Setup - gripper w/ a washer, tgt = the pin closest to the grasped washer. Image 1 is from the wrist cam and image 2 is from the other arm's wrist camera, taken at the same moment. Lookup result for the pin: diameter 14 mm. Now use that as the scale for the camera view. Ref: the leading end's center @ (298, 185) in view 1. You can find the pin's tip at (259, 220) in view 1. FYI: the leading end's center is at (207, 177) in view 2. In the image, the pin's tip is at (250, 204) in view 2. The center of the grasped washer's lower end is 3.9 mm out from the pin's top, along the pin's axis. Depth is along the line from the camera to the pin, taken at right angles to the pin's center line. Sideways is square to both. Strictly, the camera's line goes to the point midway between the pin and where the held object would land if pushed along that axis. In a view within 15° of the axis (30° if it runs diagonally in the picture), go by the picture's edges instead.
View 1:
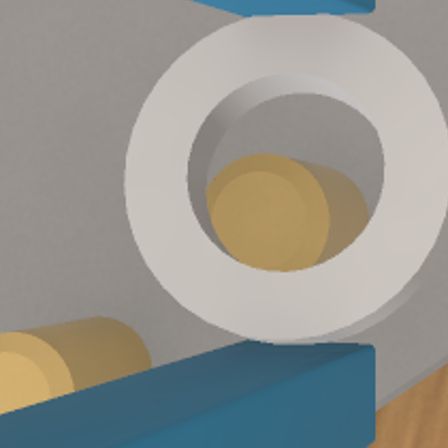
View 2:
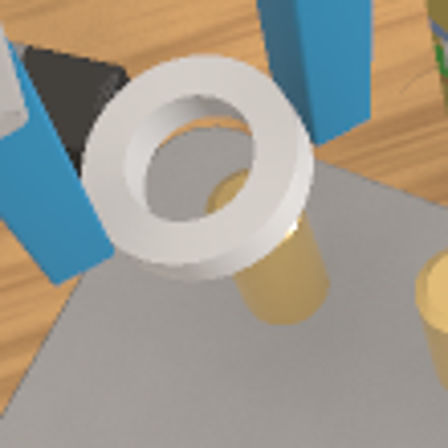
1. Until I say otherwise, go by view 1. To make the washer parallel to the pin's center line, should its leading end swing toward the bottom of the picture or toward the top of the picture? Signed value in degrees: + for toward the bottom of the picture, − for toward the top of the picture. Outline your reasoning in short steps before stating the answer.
Leading end at (298, 185)
10 mm back along its center line: (277, 164)
If it were straight, that would be at (276, 182)
The difference has a component of 18.2 px toward the top of the picture
At about 10.92 px/mm, that's 18.2 / 10.92 = 1.7 mm
Its rear end leans asin(1.7 / 10) = 10° that way, so its leading end points toward the bottom of the picture
=> -10
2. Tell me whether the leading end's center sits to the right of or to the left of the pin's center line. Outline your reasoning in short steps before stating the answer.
Leading end at (298, 185), pin at (259, 220)
Gap along the axis ≈ 3.9 mm
Pushed straight on, it lands at (306, 187)
Its miss has a component of 47.7 px right
Scale that way ≈ 9.52 px/mm
Offset = 47.7 / 9.52 = 5.0 mm
=> Right
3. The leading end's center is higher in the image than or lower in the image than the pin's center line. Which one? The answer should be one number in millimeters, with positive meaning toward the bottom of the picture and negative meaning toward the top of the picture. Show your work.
Leading end at (298, 185), pin at (259, 220)
Gap along the axis ≈ 3.9 mm
Pushed straight on, it lands at (306, 187)
Its miss has a component of 33.2 px toward the top of the picture
Scale that way ≈ 9.81 px/mm
Offset = 33.2 / 9.81 = 3.4 mm
=> -3.4
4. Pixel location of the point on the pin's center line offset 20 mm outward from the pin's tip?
(205, 219)
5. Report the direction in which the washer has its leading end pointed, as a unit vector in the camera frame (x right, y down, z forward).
[0.19, 0.20, 0.96]
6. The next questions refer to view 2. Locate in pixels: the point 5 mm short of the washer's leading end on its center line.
(194, 163)
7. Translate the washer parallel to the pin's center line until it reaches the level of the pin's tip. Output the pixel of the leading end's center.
(213, 190)
